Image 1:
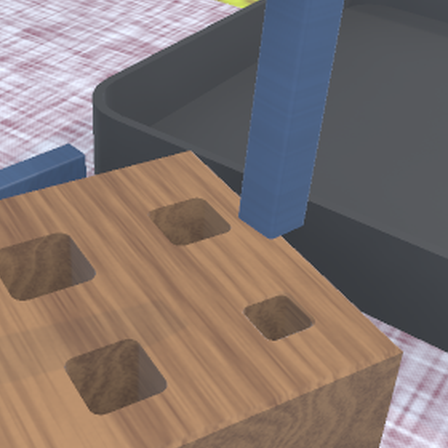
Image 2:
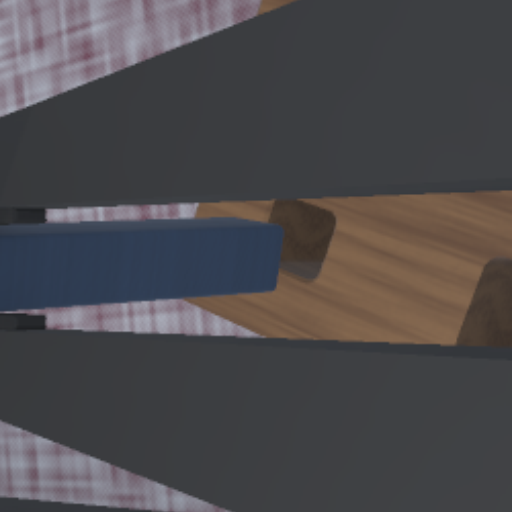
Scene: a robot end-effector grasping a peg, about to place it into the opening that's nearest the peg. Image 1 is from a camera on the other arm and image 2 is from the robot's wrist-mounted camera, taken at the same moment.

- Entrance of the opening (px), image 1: (277, 315)
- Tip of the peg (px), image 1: (270, 220)
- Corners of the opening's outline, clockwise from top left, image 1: (240, 307), (284, 291), (315, 323), (270, 340)
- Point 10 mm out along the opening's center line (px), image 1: (284, 265)
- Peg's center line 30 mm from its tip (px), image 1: (299, 35)
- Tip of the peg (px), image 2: (250, 253)
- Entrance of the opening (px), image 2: (294, 236)
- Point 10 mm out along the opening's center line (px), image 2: (242, 235)
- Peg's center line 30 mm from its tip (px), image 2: (62, 263)
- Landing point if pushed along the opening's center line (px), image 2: (330, 254)
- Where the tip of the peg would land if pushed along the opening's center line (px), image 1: (261, 295)
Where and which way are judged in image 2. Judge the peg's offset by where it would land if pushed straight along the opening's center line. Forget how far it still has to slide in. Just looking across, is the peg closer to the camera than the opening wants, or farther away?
closer
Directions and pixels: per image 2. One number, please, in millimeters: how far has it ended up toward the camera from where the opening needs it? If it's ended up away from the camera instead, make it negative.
+4.7 mm
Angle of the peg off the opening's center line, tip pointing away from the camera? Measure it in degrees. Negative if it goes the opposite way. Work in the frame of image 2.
-1
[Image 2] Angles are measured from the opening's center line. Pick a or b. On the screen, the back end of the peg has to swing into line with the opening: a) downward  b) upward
b
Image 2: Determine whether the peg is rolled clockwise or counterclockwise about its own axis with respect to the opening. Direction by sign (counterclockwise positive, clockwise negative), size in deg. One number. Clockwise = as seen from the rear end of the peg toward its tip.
10
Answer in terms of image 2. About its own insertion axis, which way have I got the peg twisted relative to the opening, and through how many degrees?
Counterclockwise, through 10 degrees.
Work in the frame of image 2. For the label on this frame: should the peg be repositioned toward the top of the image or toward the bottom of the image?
Top
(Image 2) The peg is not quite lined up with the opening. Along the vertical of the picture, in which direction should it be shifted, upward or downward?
Upward
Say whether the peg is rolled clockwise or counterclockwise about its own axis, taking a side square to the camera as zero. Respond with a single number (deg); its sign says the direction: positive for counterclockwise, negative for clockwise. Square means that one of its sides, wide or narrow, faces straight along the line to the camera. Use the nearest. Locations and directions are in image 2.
-12
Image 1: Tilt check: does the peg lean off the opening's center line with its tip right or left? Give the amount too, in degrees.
Left, 2 deg
